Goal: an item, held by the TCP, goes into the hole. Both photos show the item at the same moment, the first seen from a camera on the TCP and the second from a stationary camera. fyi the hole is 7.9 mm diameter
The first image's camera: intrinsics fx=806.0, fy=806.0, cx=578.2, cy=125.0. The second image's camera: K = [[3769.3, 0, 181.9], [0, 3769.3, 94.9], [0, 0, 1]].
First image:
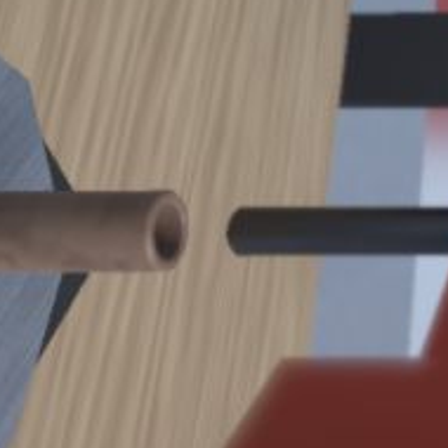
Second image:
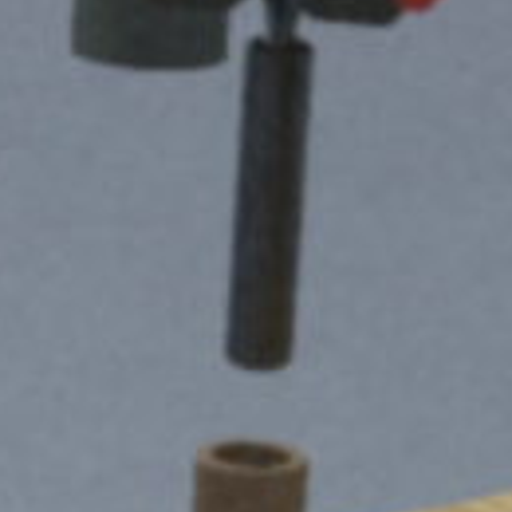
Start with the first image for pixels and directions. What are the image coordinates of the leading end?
(235, 231)
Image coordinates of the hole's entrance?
(170, 231)
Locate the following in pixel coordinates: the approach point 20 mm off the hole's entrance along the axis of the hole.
(316, 230)
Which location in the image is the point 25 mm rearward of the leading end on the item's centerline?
(418, 231)
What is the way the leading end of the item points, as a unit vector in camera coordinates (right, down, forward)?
[-1.00, 0.00, 0.01]
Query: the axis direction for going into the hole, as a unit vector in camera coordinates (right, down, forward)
[-1.00, 0.00, 0.01]
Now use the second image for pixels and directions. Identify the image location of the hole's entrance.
(252, 454)
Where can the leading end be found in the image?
(258, 364)
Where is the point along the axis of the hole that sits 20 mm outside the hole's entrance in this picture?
(265, 253)
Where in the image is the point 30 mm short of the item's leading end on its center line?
(279, 58)
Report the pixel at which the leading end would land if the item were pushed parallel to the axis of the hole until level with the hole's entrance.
(252, 454)
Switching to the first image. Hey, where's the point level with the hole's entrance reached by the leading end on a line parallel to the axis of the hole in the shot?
(169, 231)
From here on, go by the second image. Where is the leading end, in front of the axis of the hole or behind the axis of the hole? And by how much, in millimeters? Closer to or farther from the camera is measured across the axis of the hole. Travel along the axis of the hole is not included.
Behind, 0.1 mm
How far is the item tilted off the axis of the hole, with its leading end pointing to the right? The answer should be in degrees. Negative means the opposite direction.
-0.2
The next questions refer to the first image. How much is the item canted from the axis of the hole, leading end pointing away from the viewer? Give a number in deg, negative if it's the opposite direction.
+0.4
